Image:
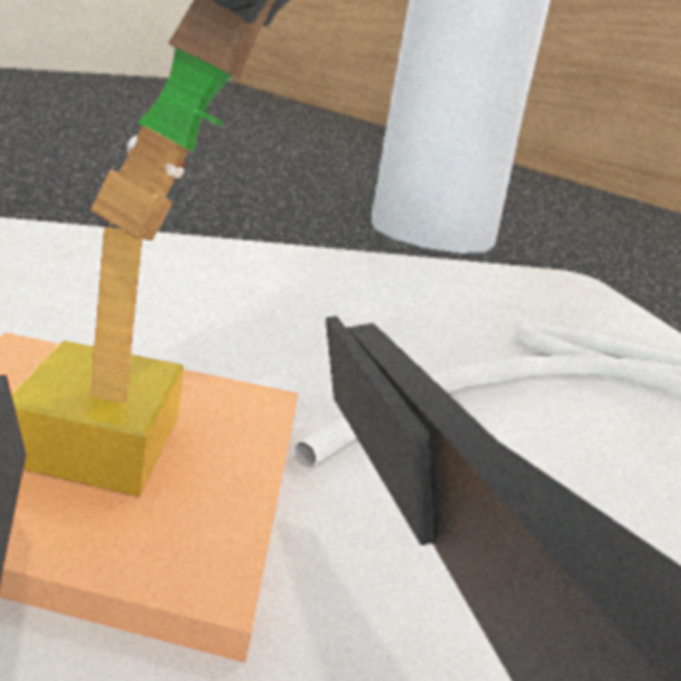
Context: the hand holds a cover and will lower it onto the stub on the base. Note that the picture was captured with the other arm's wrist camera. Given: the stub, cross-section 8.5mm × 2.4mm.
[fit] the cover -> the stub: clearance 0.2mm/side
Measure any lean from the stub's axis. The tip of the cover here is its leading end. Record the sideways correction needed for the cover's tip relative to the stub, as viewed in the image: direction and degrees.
Right, 20.9°
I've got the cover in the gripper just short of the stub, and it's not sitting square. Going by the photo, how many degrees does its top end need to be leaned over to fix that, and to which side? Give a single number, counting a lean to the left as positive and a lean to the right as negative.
20.9°
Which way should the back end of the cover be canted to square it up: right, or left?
It should be canted left.
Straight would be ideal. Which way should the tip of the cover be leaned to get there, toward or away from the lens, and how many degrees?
Away from the lens, 6.8°
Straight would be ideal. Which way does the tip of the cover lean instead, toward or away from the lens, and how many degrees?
Toward the lens, 6.8°
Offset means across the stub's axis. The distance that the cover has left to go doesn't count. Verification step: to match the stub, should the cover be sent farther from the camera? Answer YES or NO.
YES
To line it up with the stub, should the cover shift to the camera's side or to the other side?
the other side
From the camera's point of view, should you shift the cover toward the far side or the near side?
The far side
